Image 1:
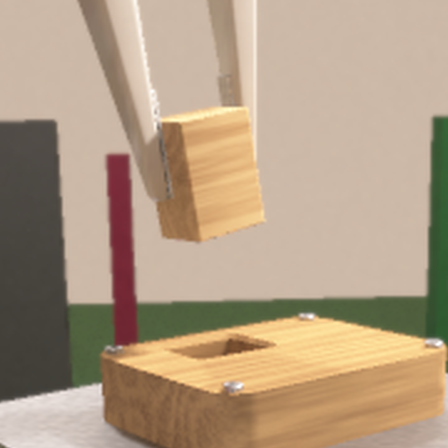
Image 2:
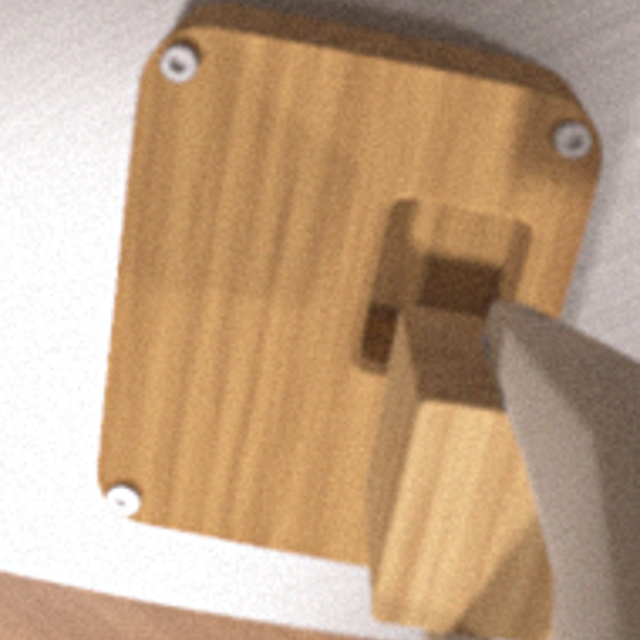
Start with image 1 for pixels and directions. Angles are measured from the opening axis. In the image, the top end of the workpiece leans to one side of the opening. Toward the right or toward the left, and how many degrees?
Toward the left, 8°

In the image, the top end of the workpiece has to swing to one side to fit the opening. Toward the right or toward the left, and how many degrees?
Toward the right, 8°

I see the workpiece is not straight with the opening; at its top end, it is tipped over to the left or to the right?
It is tipped to the left.

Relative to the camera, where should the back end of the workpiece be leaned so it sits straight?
Away from the camera

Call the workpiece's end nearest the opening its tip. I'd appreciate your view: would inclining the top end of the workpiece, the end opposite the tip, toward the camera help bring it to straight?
No
